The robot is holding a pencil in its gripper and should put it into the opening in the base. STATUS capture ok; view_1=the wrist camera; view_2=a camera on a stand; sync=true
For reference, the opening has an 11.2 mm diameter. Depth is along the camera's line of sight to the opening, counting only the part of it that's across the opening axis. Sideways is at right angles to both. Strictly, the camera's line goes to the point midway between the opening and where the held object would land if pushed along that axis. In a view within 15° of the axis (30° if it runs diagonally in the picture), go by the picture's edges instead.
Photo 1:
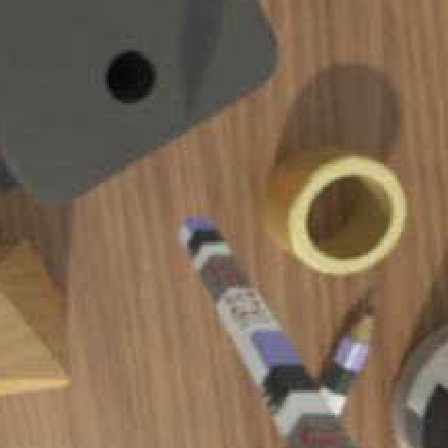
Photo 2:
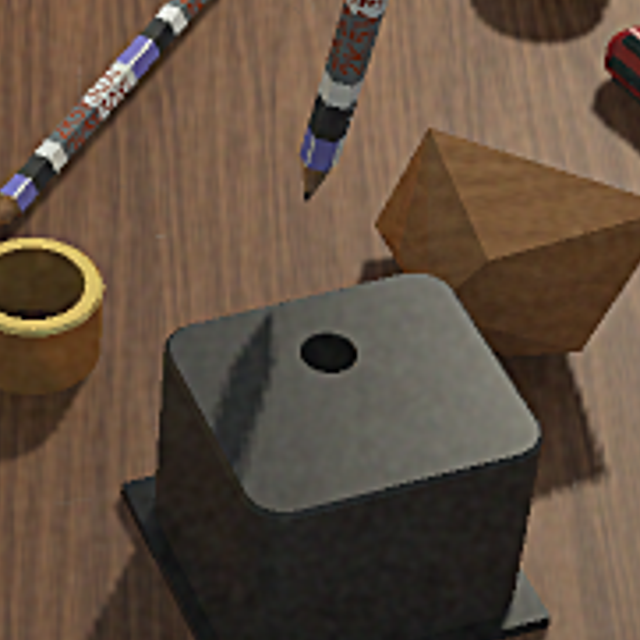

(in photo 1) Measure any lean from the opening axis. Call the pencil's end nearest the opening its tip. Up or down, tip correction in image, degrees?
Down 7°
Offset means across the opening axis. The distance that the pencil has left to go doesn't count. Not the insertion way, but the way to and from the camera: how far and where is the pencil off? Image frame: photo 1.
23 mm too far from the camera
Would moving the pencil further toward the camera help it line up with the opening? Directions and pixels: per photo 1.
Yes
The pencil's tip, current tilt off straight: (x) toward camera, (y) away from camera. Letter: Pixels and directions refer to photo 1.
y
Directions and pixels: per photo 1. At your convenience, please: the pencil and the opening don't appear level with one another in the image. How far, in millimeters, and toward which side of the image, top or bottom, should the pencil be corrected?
Toward the top, 19 mm
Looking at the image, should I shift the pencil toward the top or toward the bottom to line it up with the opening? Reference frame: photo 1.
Shift it toward the top of the image.
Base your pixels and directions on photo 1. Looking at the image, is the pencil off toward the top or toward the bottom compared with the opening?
It's off toward the bottom of the image.
